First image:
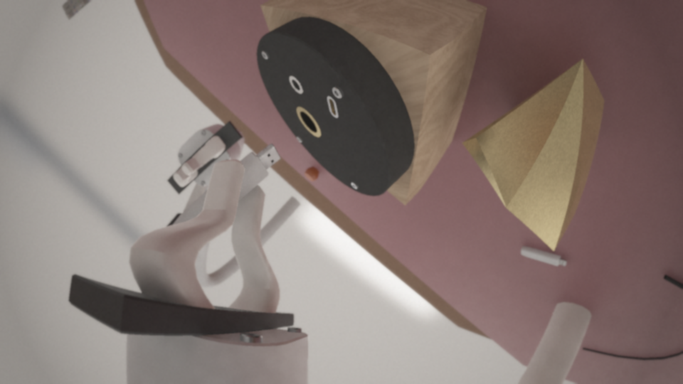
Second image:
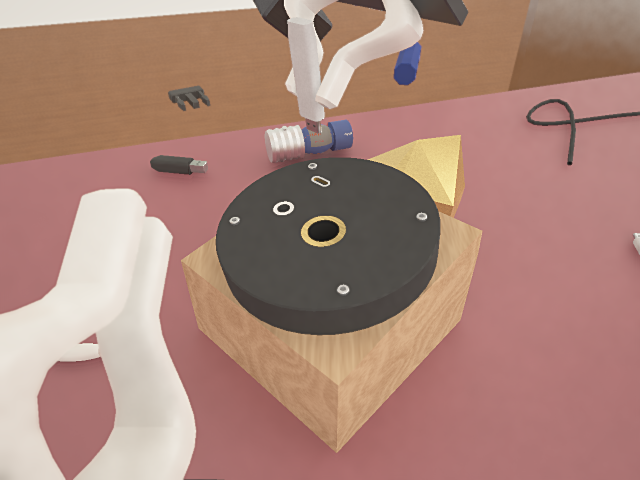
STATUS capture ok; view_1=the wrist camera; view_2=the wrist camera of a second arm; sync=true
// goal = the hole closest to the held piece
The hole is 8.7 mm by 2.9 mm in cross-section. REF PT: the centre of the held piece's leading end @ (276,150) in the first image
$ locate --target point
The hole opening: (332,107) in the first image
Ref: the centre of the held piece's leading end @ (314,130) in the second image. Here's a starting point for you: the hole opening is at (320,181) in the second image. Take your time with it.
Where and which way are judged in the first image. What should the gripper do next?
It's lined up and straight, so slide it straight in.
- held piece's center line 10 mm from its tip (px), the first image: (254,168)
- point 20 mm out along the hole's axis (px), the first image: (292,137)
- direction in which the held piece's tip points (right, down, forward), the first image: [0.72, -0.65, 0.24]
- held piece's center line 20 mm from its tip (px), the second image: (308,87)
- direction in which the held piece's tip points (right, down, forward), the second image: [0.11, 0.72, 0.69]
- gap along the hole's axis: 27.7 mm
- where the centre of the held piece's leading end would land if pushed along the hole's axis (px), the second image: (320,181)
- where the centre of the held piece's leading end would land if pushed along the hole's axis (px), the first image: (332,107)
